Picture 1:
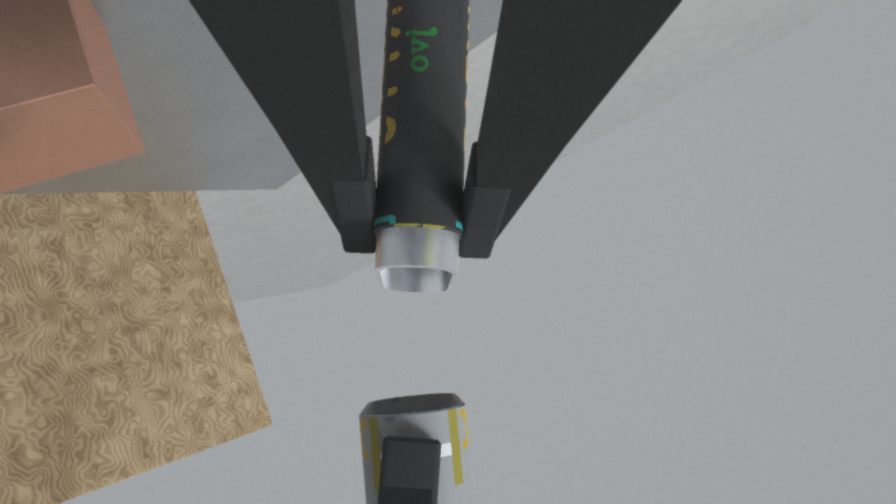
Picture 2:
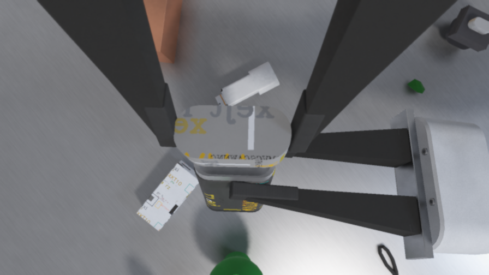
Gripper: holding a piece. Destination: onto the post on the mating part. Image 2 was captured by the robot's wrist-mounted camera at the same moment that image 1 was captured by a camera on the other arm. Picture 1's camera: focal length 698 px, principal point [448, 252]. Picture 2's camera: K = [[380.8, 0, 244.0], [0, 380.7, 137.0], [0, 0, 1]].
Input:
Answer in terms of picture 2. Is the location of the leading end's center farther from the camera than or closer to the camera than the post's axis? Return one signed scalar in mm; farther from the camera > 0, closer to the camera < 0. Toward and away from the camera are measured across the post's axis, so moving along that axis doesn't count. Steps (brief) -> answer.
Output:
Picture 2: leading end at [235, 143], post at [234, 160]
Picture 1: leading end at [412, 402], post at [415, 281]
Let g be the gap along the axis, d the offset away from picture 2's camera, and s the offset to the right in picture 2
s ≈ 0.4 mm
In picture 2 it looks 9.1 mm out along the axis: 0.3 g + 0.96 d = 9.1
In picture 1 it looks 31.8 mm out along the axis: 0.99 g + 0.01 d - 0.15 s = 31.8
Solving: g = 32.2 mm, d = -0.6 mm
Answer: -0.6
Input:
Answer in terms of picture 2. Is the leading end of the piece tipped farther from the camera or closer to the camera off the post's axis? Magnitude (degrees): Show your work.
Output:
Leading end at [235, 143]
20 mm back along its center line: [232, 134]
If it were straight, that would be at [235, 128]
The difference has a component of 5.3 px closer to the camera
At about 1.95 px/mm, that's 5.3 / 1.95 = 2.7 mm
Its tail end leans asin(2.7 / 20) = 8° that way, so its leading end points farther from the camera
Answer: Farther, 8°
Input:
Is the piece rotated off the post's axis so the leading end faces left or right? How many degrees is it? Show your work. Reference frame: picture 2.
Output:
Leading end at [235, 143]
20 mm back along its center line: [232, 134]
If it were straight, that would be at [235, 128]
The difference has a component of 2.7 px left
At about 2.1 px/mm, that's 2.7 / 2.1 = 1.3 mm
Its tail end leans asin(1.3 / 20) = 4° that way, so its leading end points right
Answer: Right, 4°
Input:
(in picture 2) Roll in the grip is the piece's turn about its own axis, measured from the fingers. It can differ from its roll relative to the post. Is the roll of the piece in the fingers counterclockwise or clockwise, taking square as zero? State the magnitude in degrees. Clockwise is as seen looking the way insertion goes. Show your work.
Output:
Across its leading end, its midline runs from [184, 142] to [287, 144]
Square in the fingers, that would run from [184, 141] to [287, 144]
So it's rolled about 0°
Answer: 0°
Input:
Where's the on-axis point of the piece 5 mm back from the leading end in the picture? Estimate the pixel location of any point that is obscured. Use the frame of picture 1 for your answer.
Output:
[413, 422]
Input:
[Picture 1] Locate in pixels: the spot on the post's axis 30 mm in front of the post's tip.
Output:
[410, 394]
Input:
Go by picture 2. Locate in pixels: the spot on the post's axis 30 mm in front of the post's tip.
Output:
[234, 143]
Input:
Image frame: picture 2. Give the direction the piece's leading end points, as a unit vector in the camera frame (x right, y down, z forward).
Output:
[0.04, 0.22, 0.97]
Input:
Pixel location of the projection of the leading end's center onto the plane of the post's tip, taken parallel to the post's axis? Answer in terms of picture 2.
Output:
[235, 161]
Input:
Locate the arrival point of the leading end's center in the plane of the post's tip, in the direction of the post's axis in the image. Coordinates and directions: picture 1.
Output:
[417, 281]
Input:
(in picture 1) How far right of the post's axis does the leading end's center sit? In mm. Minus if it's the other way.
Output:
0.4
